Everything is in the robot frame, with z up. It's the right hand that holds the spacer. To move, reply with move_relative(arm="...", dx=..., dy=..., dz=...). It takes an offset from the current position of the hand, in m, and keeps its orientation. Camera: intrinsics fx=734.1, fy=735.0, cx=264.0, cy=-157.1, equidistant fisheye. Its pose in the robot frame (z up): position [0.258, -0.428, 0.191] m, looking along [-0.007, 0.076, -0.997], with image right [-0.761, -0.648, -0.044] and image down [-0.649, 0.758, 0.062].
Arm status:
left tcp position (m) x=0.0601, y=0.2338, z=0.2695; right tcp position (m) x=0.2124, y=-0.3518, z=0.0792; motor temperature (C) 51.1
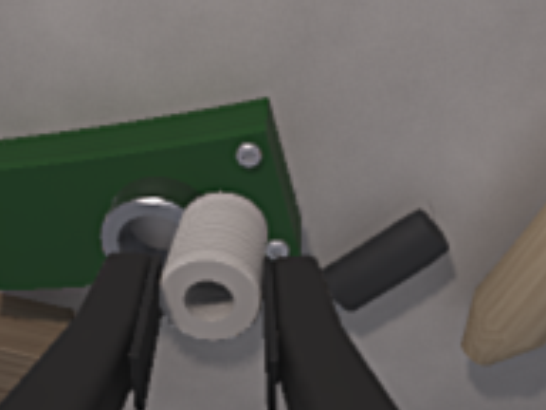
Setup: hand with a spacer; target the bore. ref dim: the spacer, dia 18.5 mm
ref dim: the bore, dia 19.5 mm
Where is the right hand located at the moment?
x=0.2124, y=-0.3518, z=0.0792
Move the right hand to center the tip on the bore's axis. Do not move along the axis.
move_relative(arm="right", dx=0.0014, dy=0.0292, dz=0.0000)
